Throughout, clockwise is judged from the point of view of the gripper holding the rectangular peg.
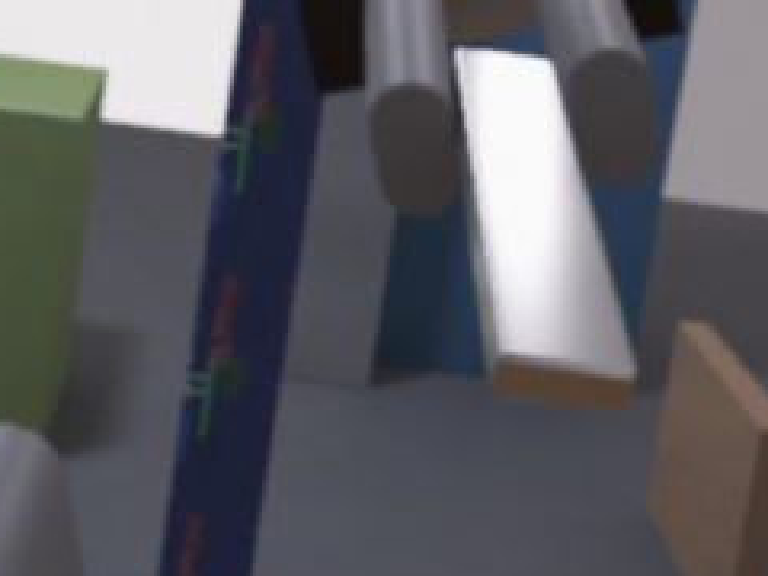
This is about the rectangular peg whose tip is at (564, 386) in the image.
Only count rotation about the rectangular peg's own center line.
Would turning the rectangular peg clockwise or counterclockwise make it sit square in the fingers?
Clockwise
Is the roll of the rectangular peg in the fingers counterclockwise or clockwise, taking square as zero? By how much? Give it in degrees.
20° counterclockwise
